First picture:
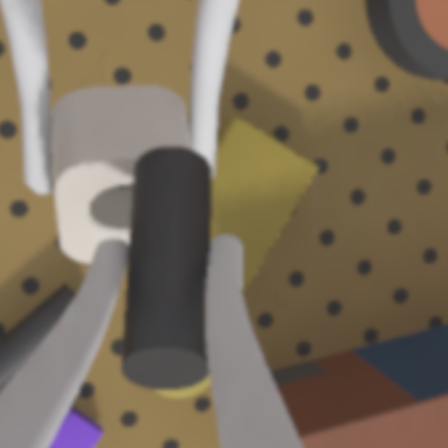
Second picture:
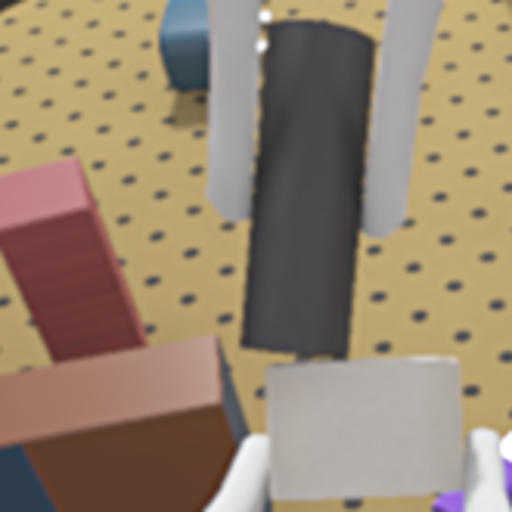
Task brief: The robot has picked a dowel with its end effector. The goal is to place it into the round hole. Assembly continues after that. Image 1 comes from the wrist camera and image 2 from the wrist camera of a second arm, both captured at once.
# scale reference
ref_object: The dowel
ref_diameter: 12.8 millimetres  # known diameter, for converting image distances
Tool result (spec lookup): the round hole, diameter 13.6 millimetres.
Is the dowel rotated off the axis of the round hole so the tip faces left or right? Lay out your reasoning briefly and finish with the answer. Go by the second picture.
Tip at (294, 353)
30 mm back along its center line: (317, 96)
If it were straight, that would be at (283, 96)
The difference has a component of 33.9 px right
At about 8.73 px/mm, that's 33.9 / 8.73 = 3.9 mm
Its tail end leans asin(3.9 / 30) = 7° that way, so its tip points left
So: Left

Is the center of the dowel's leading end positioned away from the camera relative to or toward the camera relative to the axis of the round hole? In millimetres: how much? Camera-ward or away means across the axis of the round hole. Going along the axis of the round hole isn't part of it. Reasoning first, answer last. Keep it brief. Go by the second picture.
The second picture: tip at (294, 353), round hole at (362, 366)
The first picture: tip at (172, 171), round hole at (129, 209)
Let g be the gap along the axis, d the offset away from the second picture's camera, and s the offset to the right in the second picture
s ≈ -8.1 mm
In the second picture it looks 1.7 mm out along the axis: 1.0 g - 0.06 d = 1.7
In the first picture it looks -5.6 mm out along the axis: 0.81 g + 0.58 d + 0.02 s = -5.6
Solving: g = 1.0 mm, d = -10.8 mm
So: 10.8 mm toward

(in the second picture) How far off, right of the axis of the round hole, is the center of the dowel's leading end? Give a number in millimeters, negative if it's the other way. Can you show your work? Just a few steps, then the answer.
Tip at (294, 353), round hole at (362, 366)
Gap along the axis ≈ 1.0 mm
Pushed straight in, it lands at (294, 362)
Its miss has a component of 66.9 px left
Scale that way ≈ 8.3 px/mm
Offset = 66.9 / 8.3 = 8.1 mm
So: -8.1
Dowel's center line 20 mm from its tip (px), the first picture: (169, 272)
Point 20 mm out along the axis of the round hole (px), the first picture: (139, 309)
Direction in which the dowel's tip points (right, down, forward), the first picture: [-0.04, -0.80, 0.60]
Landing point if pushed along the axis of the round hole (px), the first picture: (172, 166)

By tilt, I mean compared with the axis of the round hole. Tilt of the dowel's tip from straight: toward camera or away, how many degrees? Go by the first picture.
Away, 2°

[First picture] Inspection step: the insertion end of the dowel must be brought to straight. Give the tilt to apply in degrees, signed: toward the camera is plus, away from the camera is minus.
2°
